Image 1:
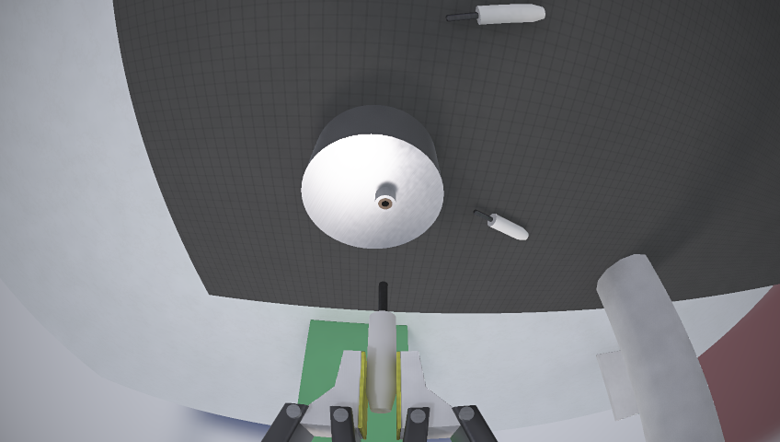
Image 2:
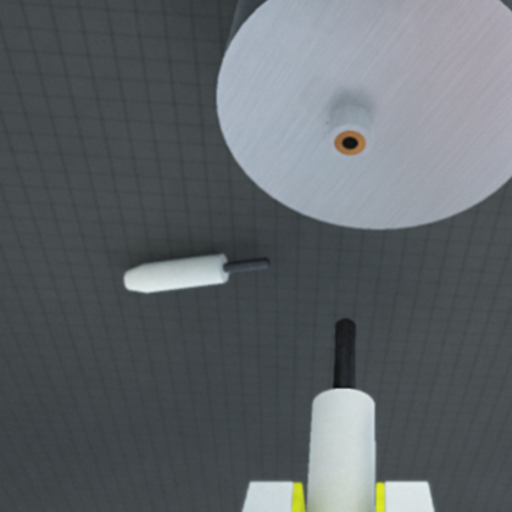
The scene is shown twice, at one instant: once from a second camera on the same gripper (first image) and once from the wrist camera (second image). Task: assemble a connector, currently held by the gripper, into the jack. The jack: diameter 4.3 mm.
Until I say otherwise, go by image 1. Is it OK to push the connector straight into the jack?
Yes. It's lined up and straight, so slide it straight in.

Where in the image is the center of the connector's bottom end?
(383, 283)

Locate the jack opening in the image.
(385, 203)

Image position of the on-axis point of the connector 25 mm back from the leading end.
(382, 333)

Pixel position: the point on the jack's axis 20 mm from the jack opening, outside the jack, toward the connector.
(384, 228)

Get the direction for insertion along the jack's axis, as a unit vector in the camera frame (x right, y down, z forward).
[0.00, -0.67, 0.74]

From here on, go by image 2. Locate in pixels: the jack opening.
(350, 143)

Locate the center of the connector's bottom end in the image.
(345, 322)

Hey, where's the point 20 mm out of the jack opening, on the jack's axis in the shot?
(348, 197)

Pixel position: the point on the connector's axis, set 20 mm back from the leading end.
(343, 415)

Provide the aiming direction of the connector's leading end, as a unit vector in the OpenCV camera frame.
[0.00, -0.68, 0.74]

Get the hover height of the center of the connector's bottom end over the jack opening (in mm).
55.4

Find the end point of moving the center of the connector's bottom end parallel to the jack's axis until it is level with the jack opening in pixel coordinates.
(350, 143)

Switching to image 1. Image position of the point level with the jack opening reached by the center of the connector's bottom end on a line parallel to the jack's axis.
(385, 203)
